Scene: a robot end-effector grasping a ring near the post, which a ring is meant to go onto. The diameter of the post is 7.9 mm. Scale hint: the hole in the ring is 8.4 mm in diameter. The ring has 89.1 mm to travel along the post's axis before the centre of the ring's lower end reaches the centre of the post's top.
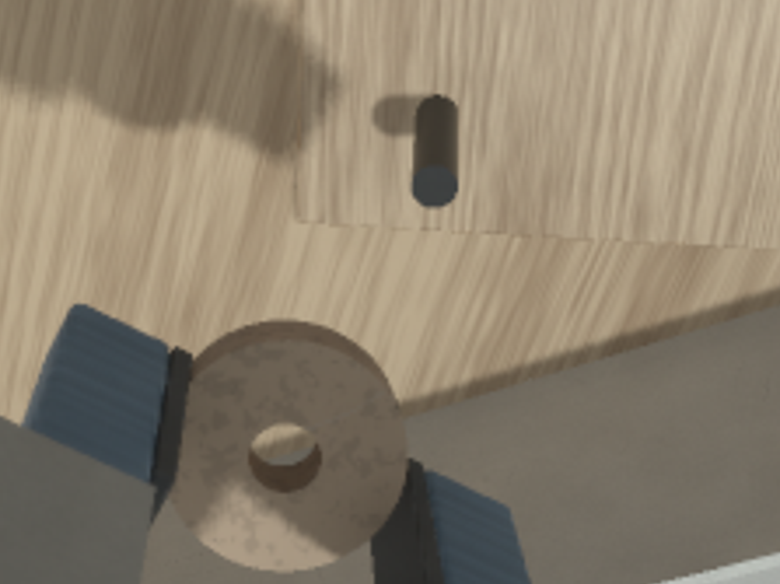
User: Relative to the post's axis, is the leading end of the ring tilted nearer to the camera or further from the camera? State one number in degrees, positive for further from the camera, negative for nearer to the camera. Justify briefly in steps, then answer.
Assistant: If it were straight, the ring would be seen about 35° from end-on
It's seen about 19° from end-on
Its tail end leans 35 - 19 = 16° nearer to the camera, so its leading end points further from the camera
Answer: +16
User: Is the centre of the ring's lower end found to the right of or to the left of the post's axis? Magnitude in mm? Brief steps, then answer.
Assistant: Leading end at (282, 433), post at (434, 187)
Gap along the axis ≈ 89.1 mm
Pushed straight on, it lands at (332, 130)
Its miss has a component of 107.0 px to the left
Scale that way ≈ 6.03 px/mm
Offset = 107.0 / 6.03 = 17.7 mm
Answer: left, 17.7 mm
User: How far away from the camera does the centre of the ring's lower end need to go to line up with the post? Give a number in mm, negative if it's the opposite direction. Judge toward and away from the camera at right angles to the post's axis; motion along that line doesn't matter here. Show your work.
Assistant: Leading end at (282, 433), post at (434, 187)
Gap along the axis ≈ 89.1 mm
Pushed straight on, it lands at (332, 130)
Its miss has a component of 47.1 px nearer to the camera
Scale that way ≈ 5.58 px/mm
Offset = 47.1 / 5.58 = 8.4 mm
Answer: +8.4
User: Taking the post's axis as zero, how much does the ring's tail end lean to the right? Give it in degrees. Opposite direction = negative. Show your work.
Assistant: Leading end at (282, 433)
10 mm back along its center line: (285, 462)
If it were straight, that would be at (274, 481)
The difference has a component of 9.3 px to the right
At about 8.74 px/mm, that's 9.3 / 8.74 = 1.1 mm
Its tail end leans asin(1.1 / 10) = 6° that way, so its leading end points to the left
Answer: +6
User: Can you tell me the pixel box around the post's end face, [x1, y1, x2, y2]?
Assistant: [410, 165, 458, 208]
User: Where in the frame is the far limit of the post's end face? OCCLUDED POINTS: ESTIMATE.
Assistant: (432, 208)
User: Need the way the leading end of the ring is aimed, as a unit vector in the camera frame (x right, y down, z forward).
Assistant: [-0.03, -0.35, 0.94]
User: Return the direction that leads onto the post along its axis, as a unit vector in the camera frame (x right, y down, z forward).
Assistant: [0.10, -0.57, 0.81]
